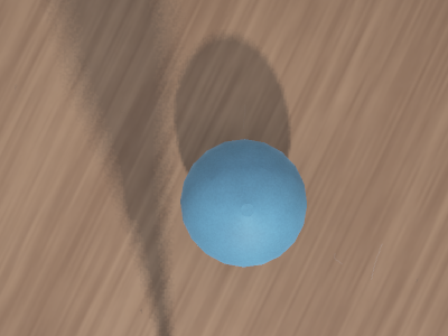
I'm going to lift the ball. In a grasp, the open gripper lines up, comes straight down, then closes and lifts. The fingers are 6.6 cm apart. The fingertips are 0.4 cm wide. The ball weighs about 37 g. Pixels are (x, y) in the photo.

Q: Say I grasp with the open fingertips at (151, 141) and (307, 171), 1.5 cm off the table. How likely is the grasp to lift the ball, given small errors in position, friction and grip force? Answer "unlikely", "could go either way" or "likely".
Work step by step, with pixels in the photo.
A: Way in: clear.
The fingers overlap it by 2.9 cm from their tips.
They only catch its edge, so the first finger pushes it aside.
Answer: unlikely
